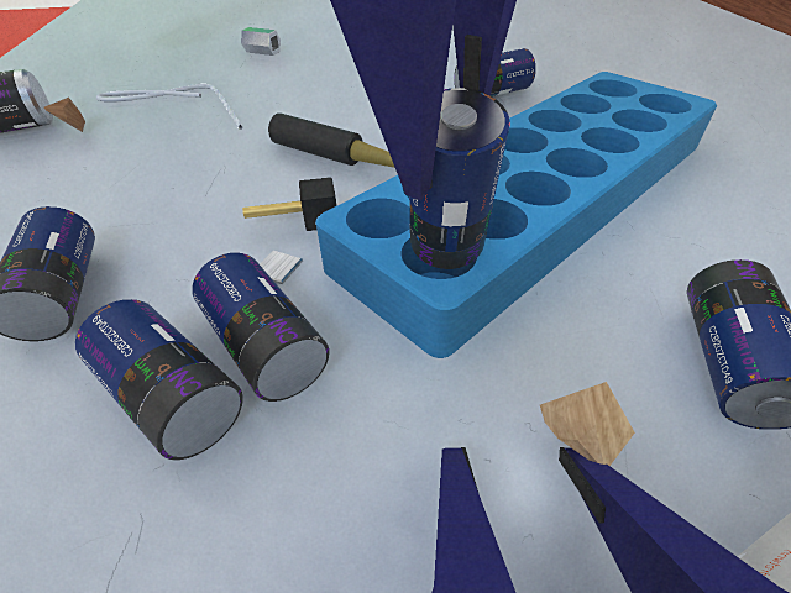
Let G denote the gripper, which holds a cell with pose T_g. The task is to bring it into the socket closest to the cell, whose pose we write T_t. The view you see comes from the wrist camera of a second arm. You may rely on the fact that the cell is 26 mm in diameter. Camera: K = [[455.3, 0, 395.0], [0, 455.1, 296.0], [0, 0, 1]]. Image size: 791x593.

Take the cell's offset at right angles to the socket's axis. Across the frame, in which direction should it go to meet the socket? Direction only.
left

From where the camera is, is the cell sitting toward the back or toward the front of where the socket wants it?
back

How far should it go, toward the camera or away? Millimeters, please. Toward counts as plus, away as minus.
+4.4 mm

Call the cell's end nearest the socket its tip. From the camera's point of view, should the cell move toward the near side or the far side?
Toward the near side.

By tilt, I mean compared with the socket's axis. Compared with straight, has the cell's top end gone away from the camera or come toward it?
Toward
